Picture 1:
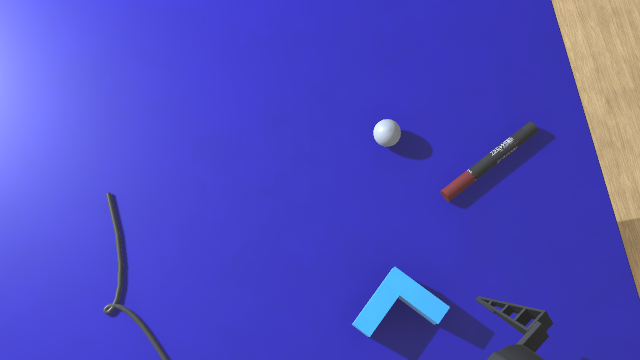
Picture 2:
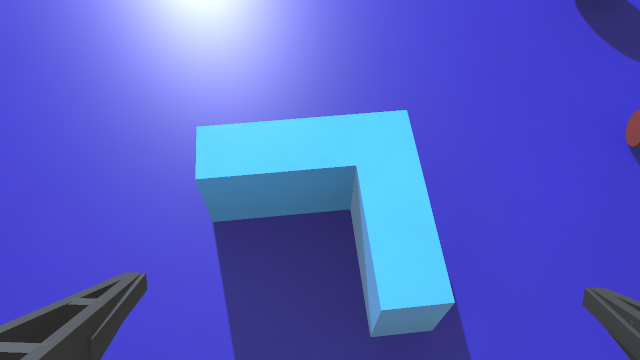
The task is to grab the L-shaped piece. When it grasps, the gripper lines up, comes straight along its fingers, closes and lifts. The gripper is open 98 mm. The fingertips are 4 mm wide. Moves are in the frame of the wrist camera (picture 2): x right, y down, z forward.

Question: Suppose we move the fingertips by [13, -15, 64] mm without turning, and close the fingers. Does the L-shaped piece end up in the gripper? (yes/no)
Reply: yes

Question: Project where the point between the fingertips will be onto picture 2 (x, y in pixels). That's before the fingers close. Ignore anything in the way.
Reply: [386, 206]

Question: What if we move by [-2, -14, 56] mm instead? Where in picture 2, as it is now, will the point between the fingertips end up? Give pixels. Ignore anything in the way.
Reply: [342, 211]

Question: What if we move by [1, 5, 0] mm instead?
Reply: [371, 309]

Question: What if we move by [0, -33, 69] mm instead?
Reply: [347, 156]

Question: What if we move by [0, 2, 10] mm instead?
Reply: [360, 289]
